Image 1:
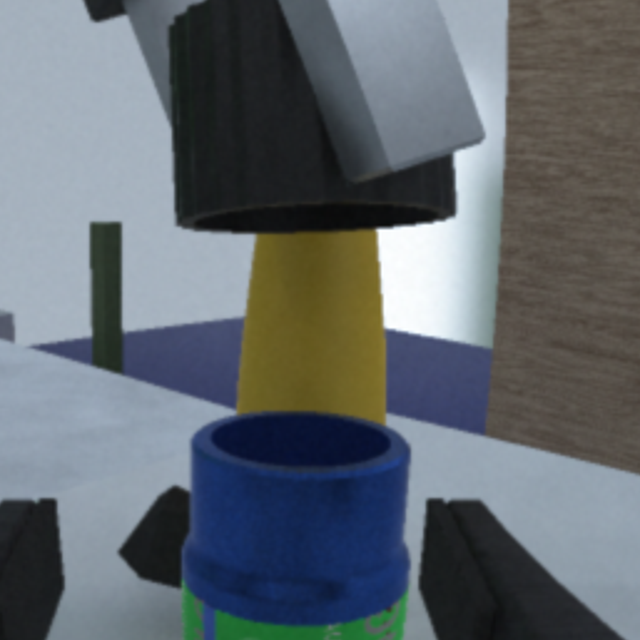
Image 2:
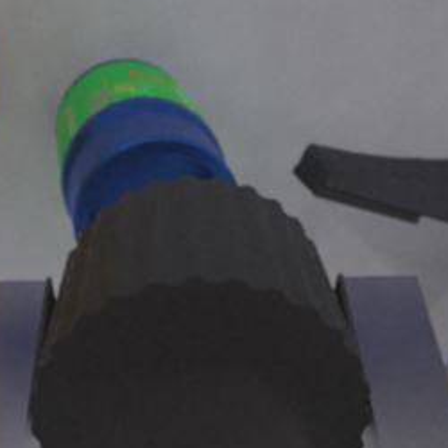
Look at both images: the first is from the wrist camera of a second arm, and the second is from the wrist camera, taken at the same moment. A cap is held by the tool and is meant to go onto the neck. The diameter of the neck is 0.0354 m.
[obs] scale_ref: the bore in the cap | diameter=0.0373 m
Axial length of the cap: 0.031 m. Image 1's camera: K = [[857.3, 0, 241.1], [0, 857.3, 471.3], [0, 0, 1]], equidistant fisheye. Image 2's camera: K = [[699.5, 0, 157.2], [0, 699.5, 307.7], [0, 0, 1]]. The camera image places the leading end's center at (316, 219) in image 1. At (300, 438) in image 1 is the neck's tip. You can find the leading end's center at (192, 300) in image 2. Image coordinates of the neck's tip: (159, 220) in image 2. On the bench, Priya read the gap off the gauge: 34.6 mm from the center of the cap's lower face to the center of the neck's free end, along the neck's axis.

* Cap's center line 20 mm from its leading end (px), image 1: (309, 93)
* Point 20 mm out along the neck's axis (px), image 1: (305, 313)
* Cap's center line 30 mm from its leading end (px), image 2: (199, 421)
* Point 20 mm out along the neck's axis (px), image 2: (176, 266)
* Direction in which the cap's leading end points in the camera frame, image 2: [0.01, -0.52, 0.85]
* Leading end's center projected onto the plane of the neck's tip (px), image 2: (159, 214)
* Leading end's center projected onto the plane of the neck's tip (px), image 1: (309, 437)
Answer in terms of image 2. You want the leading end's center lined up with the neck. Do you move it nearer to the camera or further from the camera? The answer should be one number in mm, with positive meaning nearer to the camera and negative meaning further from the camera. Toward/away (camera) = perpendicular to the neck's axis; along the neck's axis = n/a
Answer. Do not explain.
-1
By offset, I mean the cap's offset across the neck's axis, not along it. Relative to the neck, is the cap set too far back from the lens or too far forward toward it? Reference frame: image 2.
Too far forward toward the lens, 1 mm.
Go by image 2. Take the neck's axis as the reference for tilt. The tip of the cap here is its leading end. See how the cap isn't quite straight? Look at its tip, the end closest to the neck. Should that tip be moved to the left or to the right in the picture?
Left
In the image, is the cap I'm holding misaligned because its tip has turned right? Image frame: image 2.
Yes
